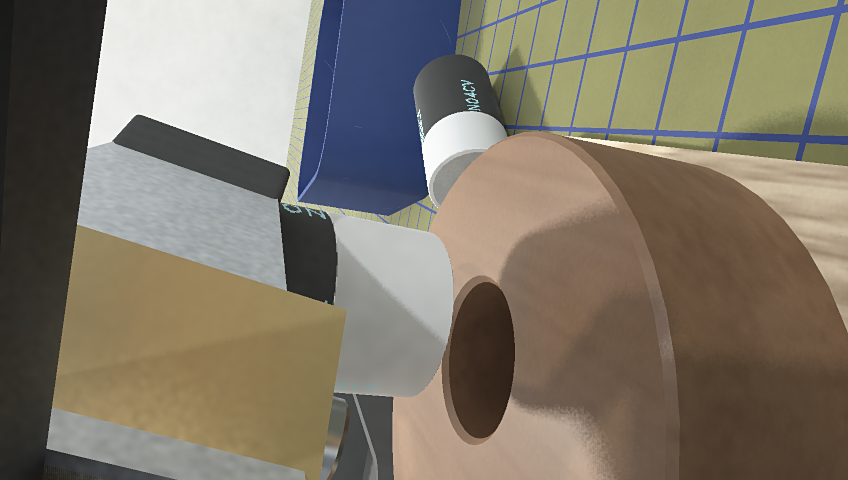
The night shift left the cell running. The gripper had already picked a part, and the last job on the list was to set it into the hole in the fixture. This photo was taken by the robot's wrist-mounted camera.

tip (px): (415, 313)
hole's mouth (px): (474, 358)
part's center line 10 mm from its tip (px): (355, 305)
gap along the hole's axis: 14 mm
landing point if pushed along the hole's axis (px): (492, 320)
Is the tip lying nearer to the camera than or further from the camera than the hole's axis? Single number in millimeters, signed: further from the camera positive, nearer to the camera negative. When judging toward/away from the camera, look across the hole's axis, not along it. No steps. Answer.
-6
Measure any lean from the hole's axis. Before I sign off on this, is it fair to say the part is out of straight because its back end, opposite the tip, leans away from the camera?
No
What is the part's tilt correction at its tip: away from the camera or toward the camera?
The tip needs 5° toward the camera.
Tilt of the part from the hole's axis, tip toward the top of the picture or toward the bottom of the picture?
down
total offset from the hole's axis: 9 mm
